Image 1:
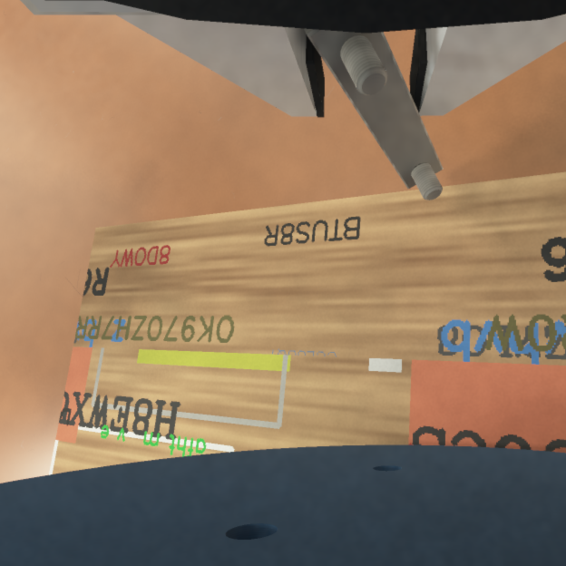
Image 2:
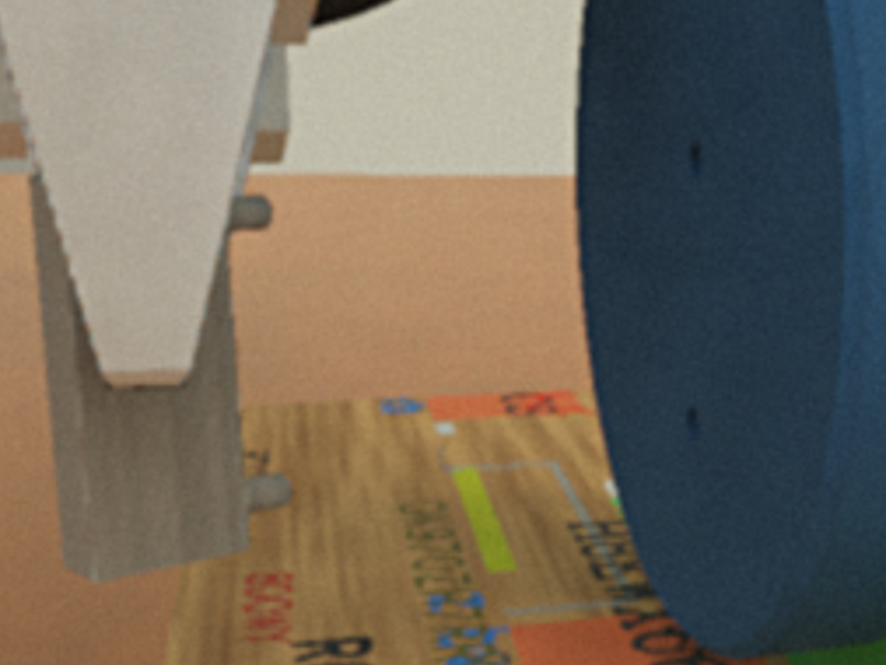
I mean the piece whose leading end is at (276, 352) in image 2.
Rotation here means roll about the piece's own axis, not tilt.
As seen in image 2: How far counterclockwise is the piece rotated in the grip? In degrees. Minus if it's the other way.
-22
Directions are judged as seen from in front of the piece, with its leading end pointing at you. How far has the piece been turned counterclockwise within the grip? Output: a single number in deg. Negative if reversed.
+22
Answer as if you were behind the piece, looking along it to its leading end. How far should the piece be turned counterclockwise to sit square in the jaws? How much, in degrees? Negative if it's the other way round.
+22
